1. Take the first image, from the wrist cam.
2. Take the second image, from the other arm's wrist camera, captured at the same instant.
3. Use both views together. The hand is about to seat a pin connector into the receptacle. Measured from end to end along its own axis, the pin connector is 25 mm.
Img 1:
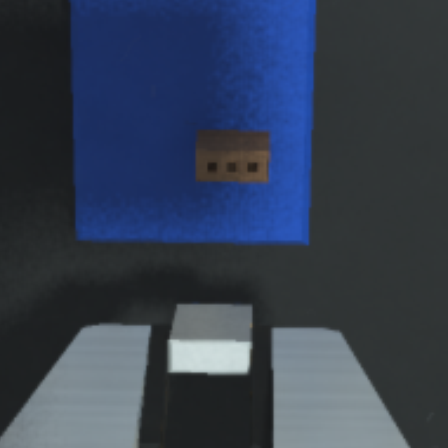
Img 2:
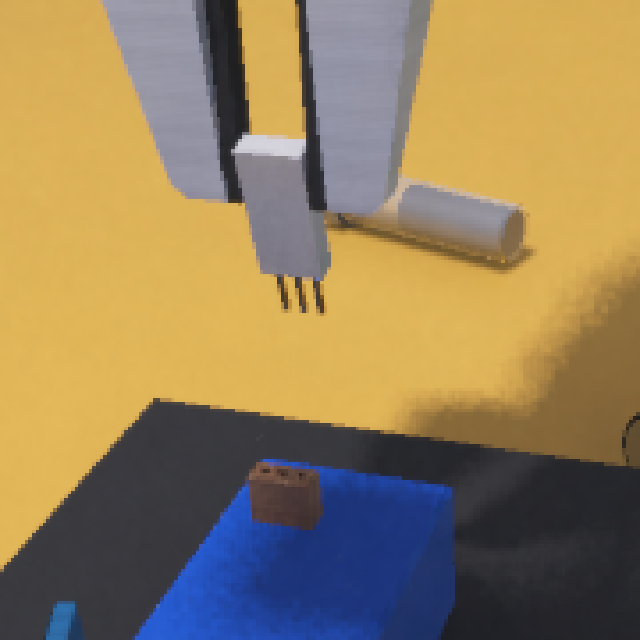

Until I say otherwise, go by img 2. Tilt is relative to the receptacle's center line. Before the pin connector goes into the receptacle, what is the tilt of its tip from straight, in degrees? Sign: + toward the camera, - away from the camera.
-12.2°
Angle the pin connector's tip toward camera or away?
toward
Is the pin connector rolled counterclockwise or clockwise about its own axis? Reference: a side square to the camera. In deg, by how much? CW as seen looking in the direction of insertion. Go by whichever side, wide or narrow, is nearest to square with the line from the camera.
Hard to tell from this view: probably between 52.0 degrees clockwise and 16.0 degrees clockwise. A closer look or another angle would help.
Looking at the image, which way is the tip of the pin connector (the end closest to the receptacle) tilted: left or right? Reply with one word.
right
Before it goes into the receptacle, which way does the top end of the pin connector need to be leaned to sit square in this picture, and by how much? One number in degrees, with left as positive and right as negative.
-5.0°
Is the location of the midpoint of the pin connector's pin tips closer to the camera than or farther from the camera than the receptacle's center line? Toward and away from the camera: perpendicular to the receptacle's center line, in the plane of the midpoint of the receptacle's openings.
Farther
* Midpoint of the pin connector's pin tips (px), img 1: [216, 305]
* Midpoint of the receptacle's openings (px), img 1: [232, 167]
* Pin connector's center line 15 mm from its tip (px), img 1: [212, 335]
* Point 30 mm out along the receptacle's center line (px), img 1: [227, 267]
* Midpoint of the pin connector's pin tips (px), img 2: [304, 311]
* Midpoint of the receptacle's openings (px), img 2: [282, 472]
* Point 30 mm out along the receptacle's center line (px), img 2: [258, 269]
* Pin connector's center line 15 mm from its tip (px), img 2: [285, 214]
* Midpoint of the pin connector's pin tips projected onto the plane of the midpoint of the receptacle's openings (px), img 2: [316, 437]
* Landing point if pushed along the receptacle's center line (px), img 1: [220, 237]
